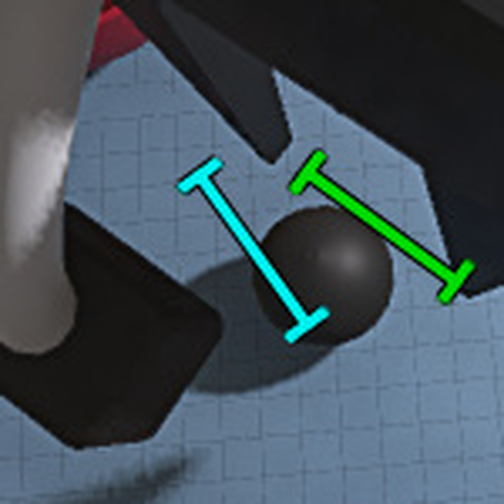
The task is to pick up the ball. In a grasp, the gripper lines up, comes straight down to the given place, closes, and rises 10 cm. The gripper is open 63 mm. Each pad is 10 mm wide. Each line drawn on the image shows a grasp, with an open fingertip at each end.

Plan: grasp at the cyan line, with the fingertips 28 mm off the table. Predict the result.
A finger hits the ball on the way in.
